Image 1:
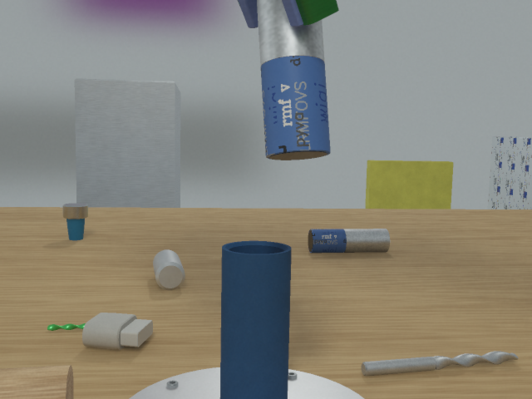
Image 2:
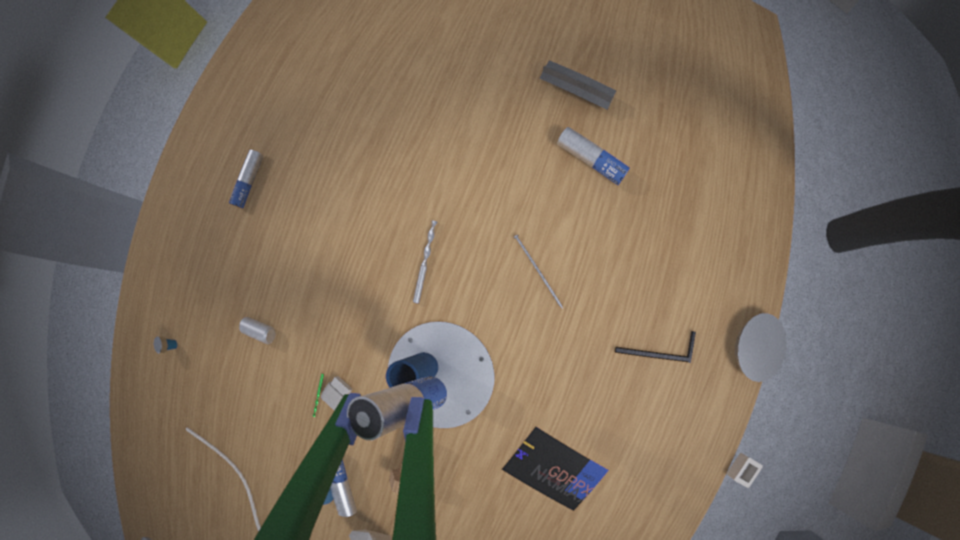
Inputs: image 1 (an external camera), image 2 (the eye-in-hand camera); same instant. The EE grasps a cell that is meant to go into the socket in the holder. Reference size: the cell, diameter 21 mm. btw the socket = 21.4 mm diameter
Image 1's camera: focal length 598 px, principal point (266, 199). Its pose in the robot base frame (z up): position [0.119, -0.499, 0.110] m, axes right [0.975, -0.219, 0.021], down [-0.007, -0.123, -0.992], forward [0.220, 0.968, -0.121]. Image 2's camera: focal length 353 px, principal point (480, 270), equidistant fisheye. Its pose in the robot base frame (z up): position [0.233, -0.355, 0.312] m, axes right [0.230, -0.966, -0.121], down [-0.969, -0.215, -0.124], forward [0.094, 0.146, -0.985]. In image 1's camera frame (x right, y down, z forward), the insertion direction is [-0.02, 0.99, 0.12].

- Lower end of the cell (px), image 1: (298, 156)
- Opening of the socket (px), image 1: (256, 247)
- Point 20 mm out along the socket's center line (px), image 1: (257, 195)
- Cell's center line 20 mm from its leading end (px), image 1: (294, 95)
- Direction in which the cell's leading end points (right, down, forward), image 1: [0.06, 1.00, -0.07]
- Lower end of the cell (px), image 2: (432, 392)
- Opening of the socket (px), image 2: (402, 377)
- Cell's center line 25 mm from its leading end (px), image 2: (412, 400)
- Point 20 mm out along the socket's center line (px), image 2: (392, 382)
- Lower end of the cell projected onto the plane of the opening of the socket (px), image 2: (444, 381)
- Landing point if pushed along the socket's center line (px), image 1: (295, 266)

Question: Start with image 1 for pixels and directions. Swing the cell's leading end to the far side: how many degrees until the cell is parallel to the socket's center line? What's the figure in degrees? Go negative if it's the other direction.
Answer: 11

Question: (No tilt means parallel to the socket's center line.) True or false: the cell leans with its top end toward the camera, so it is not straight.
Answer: False

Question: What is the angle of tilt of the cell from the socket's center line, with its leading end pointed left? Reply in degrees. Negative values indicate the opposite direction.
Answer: -5

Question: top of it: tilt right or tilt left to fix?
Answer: right

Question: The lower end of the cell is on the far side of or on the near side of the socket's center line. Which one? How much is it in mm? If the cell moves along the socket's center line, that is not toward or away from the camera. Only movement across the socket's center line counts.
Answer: 29.6 mm to the near side

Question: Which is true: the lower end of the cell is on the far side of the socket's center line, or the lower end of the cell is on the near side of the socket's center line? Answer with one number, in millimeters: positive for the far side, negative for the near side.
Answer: -29.6

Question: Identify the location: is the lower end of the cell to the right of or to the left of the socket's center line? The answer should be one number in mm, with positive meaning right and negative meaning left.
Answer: 13.8

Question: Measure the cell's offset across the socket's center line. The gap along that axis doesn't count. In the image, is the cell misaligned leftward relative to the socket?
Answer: No
